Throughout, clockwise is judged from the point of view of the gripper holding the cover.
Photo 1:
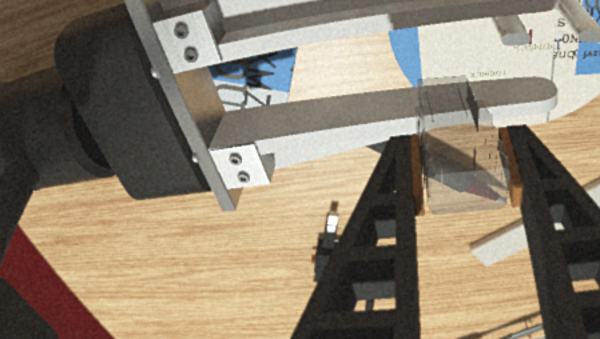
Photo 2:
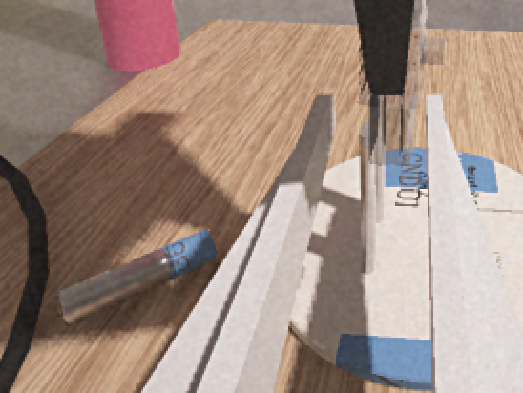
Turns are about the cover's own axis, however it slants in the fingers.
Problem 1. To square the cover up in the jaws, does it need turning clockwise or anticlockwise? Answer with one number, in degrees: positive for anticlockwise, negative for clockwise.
3
